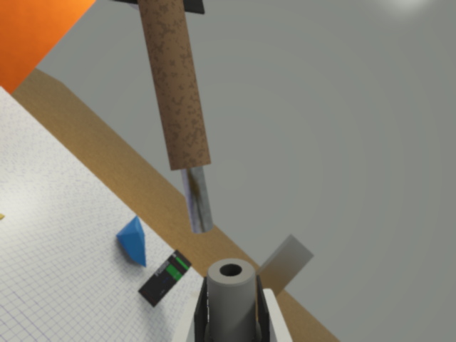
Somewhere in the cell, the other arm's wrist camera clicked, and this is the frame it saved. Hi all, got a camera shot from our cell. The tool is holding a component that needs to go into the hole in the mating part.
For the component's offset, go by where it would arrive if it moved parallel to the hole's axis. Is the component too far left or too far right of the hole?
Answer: left

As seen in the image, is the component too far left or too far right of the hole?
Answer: Too far left

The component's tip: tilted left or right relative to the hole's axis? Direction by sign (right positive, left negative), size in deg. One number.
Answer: 8

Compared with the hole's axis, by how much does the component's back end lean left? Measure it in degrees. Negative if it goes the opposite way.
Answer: 8

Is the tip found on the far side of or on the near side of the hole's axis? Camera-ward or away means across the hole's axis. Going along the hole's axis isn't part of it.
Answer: near side
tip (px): (202, 229)
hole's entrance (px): (230, 269)
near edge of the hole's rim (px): (231, 275)
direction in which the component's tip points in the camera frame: [0.16, 0.98, 0.10]
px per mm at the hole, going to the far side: 2.1
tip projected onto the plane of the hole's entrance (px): (205, 277)
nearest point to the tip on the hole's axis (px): (229, 224)
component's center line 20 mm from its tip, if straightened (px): (199, 145)
